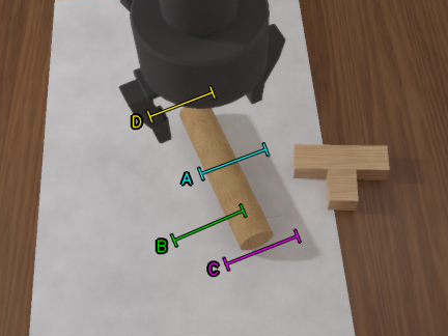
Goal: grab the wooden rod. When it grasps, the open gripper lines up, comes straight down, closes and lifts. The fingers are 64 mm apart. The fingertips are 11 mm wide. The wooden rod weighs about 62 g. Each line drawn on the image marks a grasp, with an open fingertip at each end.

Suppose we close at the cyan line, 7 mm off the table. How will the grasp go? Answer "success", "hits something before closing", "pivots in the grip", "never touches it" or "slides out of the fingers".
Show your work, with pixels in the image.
Open fingertips: (200, 173) and (265, 149)
Way in: clear.
The fingers overlap it by 23 mm from their tips.
Width at the pads: 29 mm
Once gripped, the pads press on it head-on.
Weight: about 62 g
Center of mass: (223, 171), 10 mm horizontally from the middle of where it's gripped
The pads can hold that.
Answer: success
